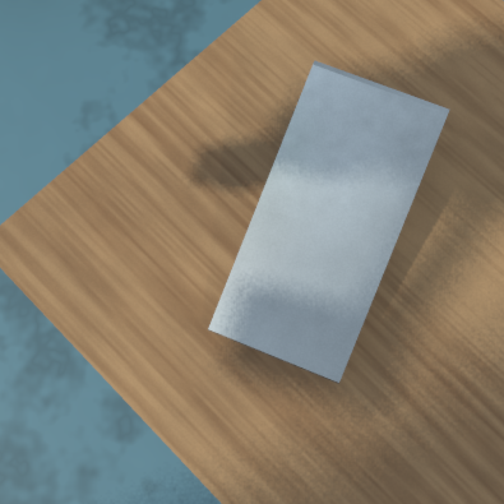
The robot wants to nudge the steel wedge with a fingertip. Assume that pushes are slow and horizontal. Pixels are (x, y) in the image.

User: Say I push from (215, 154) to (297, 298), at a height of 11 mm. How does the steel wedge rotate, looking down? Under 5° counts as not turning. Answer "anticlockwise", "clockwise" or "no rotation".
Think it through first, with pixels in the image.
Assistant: In the image, it goes mostly down.
The center of mass is at (338, 193).
The push's line passes left of the center of mass.
Pushing down, left of the center of mass, turns it counterclockwise.
Answer: anticlockwise
